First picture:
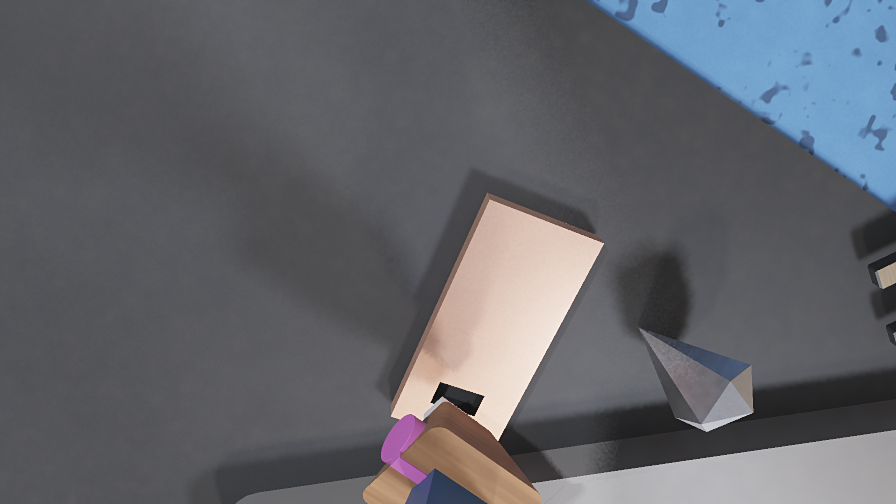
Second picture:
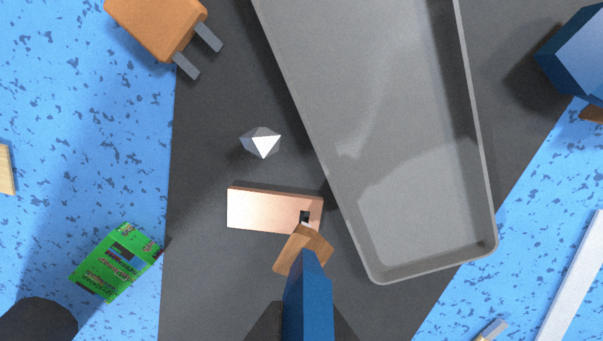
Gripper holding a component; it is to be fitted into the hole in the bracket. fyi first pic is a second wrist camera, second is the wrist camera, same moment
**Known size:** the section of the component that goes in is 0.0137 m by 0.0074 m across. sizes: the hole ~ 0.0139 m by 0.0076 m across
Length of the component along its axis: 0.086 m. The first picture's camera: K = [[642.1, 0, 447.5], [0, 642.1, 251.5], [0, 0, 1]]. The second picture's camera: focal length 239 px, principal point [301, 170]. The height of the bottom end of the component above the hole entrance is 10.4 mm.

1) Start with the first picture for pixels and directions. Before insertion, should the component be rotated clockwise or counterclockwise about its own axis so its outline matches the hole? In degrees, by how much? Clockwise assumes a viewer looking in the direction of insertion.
19 degrees counterclockwise

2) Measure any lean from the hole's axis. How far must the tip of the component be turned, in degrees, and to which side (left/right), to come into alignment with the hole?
3 degrees, left

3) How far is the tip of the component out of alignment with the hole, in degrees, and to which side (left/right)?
3 degrees, right

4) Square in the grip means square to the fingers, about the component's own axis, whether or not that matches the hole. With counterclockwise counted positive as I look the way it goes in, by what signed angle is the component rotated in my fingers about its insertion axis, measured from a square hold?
-25°

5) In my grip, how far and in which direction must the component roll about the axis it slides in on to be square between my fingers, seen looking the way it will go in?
25° counterclockwise

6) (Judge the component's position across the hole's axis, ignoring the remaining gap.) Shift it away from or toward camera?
Away

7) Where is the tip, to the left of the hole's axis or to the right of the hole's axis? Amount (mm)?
2 mm left

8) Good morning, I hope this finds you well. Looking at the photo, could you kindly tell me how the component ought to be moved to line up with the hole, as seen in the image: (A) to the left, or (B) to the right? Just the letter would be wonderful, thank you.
B

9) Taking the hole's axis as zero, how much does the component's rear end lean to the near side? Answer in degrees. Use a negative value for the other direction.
-1

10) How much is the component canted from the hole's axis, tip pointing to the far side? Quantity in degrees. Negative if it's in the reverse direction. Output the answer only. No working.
-1
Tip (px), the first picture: [451, 417]
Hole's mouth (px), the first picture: [457, 399]
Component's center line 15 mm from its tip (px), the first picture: [452, 455]
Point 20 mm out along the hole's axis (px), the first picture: [462, 445]
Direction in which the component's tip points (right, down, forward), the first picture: [0.00, -0.41, 0.91]
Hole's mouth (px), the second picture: [304, 218]
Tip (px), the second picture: [302, 229]
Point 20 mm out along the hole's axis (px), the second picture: [303, 234]
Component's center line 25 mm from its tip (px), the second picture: [302, 254]
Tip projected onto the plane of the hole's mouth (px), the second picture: [302, 221]
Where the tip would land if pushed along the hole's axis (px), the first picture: [449, 394]
